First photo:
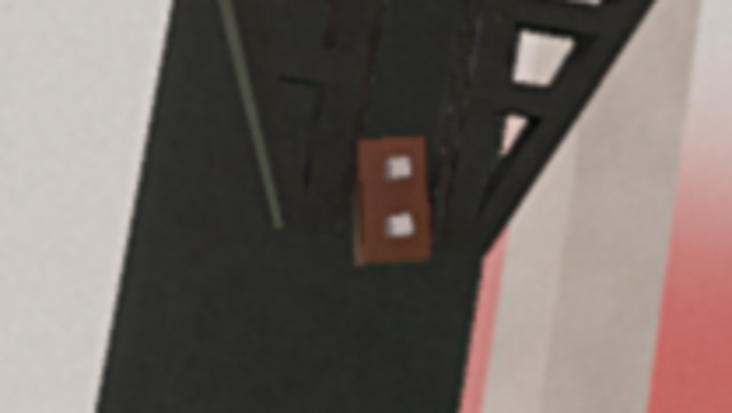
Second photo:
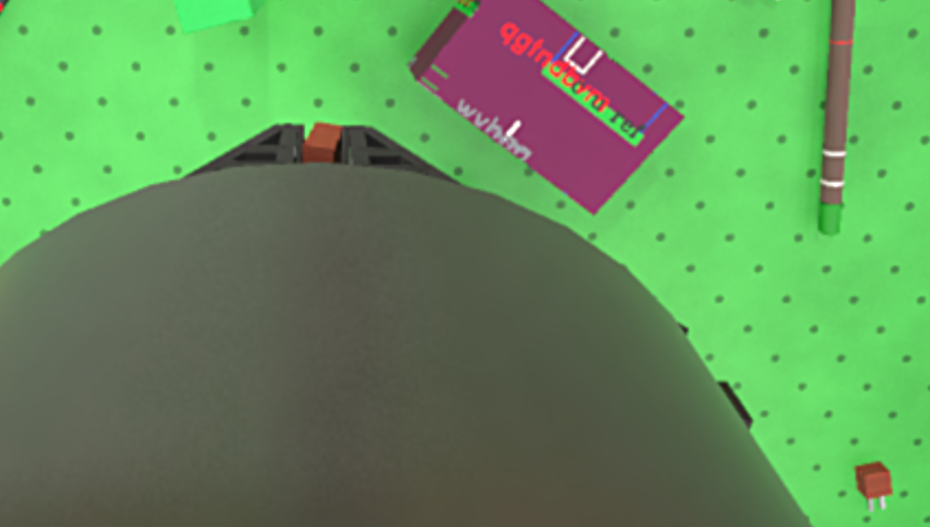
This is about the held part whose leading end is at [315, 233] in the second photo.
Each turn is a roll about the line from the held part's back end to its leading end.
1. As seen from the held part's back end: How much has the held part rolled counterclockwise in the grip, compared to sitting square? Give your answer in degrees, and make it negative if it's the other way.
-11
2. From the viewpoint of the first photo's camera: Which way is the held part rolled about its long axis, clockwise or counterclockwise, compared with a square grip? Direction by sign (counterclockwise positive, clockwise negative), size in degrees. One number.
11
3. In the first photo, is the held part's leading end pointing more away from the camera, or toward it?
Toward
